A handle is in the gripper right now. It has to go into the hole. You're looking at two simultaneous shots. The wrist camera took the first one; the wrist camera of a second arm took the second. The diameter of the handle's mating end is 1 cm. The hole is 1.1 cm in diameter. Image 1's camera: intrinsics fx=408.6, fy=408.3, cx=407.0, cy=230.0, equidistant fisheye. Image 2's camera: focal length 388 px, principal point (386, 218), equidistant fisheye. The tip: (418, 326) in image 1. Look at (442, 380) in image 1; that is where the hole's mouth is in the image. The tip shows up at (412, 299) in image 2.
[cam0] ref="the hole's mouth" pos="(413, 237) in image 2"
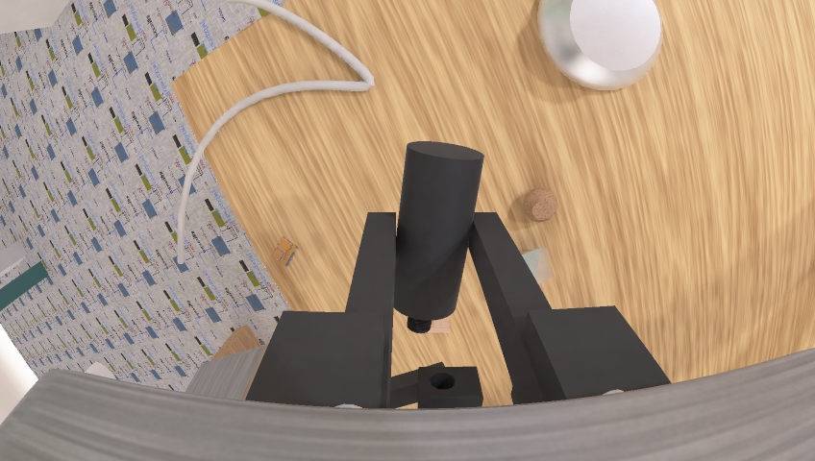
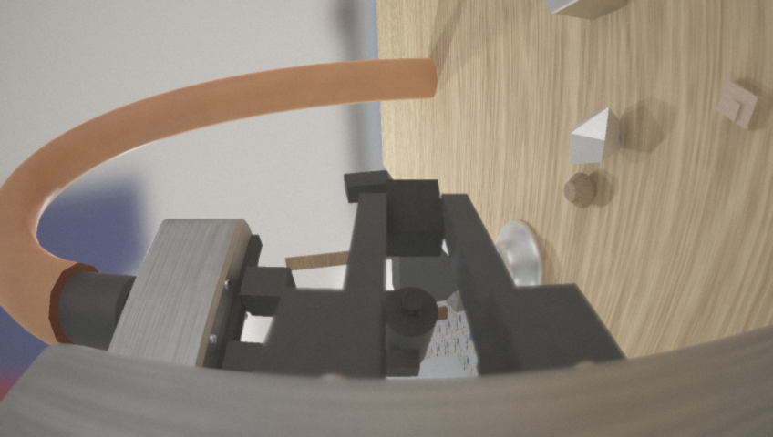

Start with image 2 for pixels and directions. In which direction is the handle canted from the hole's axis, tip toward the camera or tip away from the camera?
toward

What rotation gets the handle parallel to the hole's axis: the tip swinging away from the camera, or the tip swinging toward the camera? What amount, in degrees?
away, 5 degrees

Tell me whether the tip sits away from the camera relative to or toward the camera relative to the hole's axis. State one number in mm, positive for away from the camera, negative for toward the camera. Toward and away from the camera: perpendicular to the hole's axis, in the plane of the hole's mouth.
-11

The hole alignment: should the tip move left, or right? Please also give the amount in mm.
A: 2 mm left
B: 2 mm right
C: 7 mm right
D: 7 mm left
A

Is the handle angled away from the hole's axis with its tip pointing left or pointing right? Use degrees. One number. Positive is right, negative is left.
+1

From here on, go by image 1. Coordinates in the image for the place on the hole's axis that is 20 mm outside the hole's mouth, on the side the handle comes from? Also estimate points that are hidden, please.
(446, 345)

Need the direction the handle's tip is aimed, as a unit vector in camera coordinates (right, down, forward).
[-0.11, 0.91, 0.39]

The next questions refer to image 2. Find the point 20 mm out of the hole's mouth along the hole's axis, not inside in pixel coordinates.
(410, 266)

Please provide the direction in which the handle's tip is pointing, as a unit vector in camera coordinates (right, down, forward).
[0.01, -0.61, -0.79]

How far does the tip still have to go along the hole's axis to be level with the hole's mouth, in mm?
29 mm

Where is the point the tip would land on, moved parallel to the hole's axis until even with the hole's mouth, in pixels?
(417, 261)

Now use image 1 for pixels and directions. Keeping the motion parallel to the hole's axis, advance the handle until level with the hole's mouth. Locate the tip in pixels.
(415, 378)
